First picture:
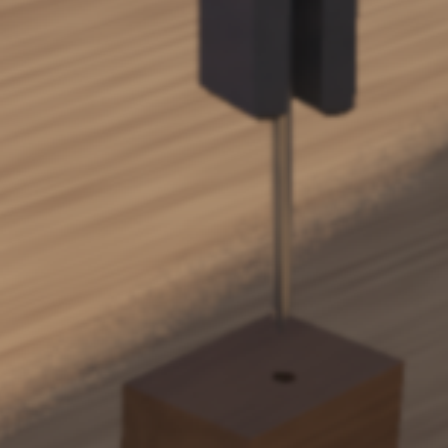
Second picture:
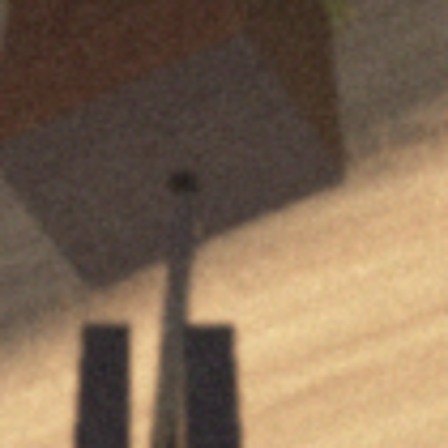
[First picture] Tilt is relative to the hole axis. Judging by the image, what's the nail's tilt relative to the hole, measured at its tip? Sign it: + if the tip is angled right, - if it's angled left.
3°
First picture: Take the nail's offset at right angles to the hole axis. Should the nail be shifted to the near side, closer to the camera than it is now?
Yes
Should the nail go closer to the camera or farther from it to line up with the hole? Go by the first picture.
Closer
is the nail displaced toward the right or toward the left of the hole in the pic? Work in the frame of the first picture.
toward the left
